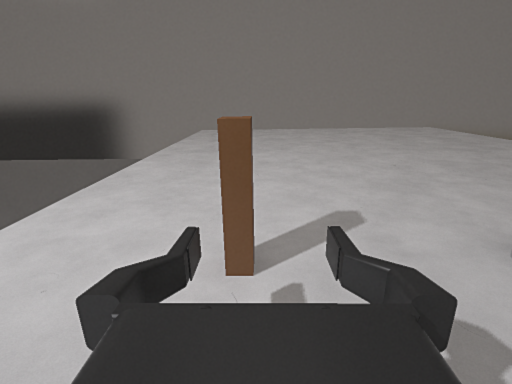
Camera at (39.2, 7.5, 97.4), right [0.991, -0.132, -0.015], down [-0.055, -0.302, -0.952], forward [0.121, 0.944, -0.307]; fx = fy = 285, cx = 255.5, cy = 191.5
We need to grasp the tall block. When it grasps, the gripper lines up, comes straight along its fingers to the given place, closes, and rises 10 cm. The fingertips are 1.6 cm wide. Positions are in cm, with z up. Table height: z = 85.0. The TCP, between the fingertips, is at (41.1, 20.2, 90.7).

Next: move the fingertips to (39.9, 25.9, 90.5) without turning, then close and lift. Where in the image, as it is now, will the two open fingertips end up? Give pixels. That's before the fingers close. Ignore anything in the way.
(187, 205) and (278, 205)

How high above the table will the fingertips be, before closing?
5.5 cm

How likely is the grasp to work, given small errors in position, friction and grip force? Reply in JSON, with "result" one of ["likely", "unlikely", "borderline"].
{"result": "borderline"}
